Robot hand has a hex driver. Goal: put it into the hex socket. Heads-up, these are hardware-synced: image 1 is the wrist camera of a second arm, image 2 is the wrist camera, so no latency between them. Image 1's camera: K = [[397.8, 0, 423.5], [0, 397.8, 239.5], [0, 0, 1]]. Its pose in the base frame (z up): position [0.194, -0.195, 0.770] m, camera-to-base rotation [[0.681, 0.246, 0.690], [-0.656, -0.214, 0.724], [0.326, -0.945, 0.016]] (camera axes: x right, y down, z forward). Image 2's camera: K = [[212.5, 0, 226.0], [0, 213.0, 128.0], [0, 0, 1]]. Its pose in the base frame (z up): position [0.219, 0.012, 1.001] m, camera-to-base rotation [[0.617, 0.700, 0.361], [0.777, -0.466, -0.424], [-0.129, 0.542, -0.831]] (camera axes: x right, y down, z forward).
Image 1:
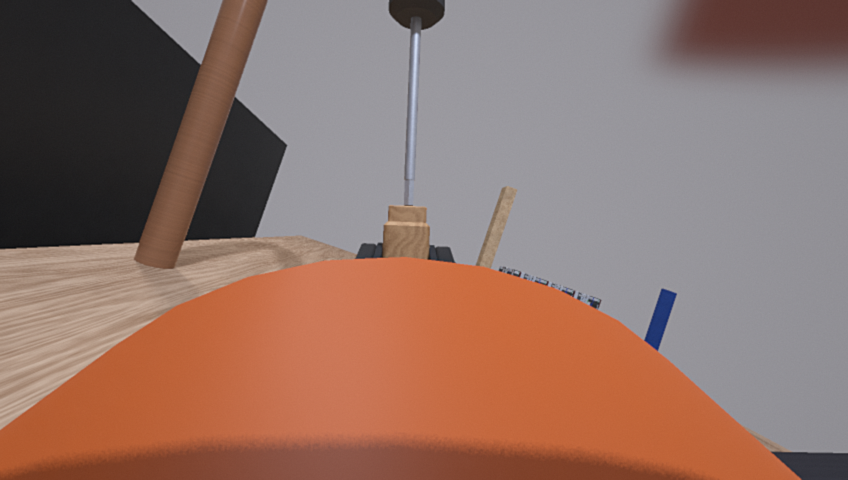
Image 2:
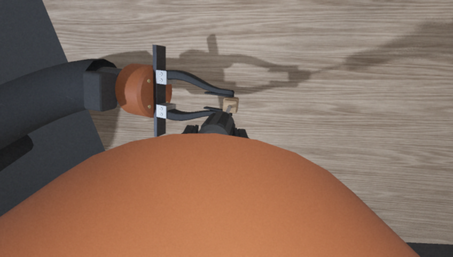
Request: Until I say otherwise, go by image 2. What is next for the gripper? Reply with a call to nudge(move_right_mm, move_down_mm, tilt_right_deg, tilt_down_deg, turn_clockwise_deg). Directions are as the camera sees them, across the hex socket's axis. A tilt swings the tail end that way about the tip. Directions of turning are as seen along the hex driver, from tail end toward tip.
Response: nudge(0.0, -0.2, 0, 0, 0)
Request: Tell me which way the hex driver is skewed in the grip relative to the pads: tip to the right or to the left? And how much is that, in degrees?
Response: Right, 8°
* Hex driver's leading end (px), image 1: x=408, y=205
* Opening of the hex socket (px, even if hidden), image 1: x=407, y=207
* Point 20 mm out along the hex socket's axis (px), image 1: x=409, y=155
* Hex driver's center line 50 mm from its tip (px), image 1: x=413, y=76
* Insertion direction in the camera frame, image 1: [-0.04, 1.00, -0.01]
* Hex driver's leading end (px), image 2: x=229, y=107
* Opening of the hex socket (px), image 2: x=229, y=106
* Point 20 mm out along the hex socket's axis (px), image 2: x=228, y=110
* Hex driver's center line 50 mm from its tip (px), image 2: x=224, y=117
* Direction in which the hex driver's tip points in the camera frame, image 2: [0.11, -0.28, 0.95]
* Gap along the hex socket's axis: 0.7 mm
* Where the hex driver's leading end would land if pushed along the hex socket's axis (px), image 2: x=229, y=106
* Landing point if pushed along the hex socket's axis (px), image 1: x=408, y=207
